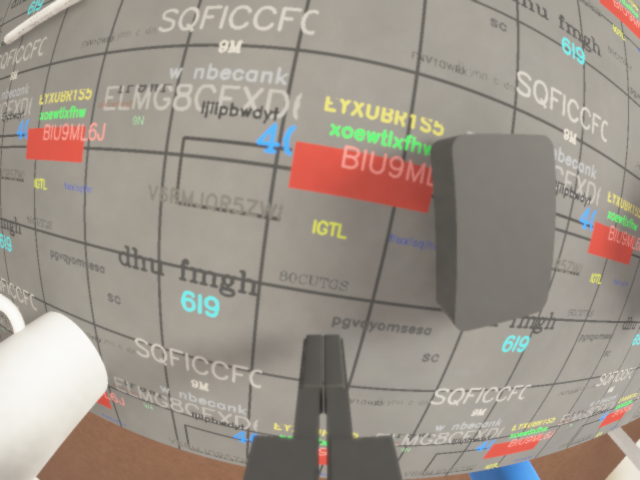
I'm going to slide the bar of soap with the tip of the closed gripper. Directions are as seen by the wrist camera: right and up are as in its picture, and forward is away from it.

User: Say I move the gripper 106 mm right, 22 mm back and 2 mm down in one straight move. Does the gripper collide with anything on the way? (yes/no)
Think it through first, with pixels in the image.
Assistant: Path of the gripper's tip: (323, 348) to (547, 345)
Height above the table: 11 mm to 32 mm
Nothing is in the way.
Answer: no

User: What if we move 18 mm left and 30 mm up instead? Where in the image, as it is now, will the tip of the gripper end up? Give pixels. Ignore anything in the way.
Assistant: (280, 281)
